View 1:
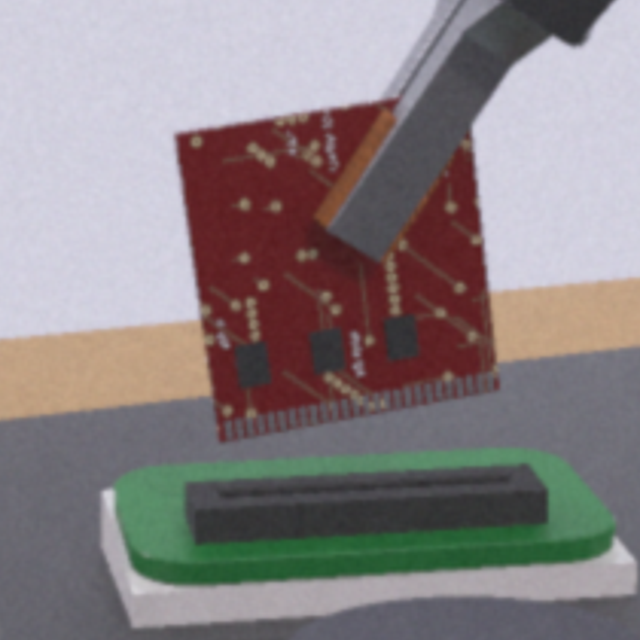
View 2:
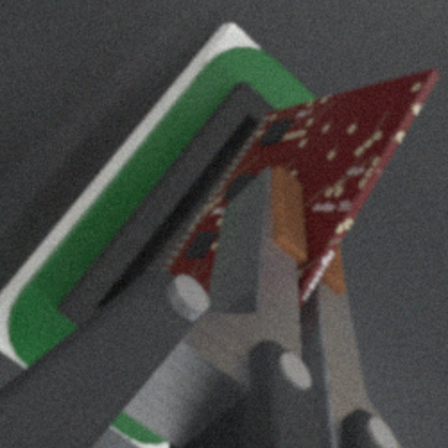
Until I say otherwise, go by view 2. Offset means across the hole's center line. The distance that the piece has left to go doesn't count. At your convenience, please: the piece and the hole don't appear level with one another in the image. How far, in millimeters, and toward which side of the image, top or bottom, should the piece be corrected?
Toward the bottom, 1.4 mm

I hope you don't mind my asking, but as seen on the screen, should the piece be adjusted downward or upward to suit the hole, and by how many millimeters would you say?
Downward, 1.4 mm

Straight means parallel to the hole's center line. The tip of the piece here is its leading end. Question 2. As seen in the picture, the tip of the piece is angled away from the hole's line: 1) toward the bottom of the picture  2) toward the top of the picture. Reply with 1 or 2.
1

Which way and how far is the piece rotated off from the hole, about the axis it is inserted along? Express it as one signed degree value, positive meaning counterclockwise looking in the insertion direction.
+2°

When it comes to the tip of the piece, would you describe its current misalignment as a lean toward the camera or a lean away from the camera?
Toward

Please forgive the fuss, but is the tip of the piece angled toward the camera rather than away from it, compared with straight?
Yes
